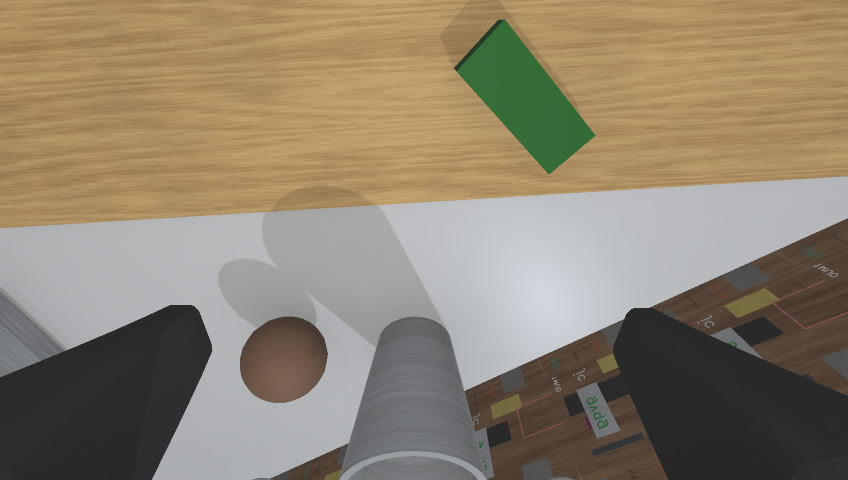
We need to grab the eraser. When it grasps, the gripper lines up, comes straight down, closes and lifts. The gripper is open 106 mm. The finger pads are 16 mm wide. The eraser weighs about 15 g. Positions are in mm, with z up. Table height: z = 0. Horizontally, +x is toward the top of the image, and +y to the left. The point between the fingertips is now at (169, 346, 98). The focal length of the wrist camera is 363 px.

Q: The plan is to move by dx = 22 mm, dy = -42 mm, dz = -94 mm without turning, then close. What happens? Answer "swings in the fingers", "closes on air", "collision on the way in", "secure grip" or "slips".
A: secure grip

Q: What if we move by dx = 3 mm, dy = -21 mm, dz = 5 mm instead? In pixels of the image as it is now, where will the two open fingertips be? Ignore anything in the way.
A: (281, 331) and (718, 333)

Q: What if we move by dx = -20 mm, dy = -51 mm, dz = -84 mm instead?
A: (412, 233) and (629, 235)

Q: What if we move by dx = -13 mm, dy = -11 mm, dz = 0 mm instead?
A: (260, 362) and (645, 364)

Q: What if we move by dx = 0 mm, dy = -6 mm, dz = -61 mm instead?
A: (298, 219) and (563, 222)

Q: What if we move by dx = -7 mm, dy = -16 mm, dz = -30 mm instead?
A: (306, 279) and (619, 282)

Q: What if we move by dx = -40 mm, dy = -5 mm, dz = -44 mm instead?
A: (300, 323) and (554, 325)
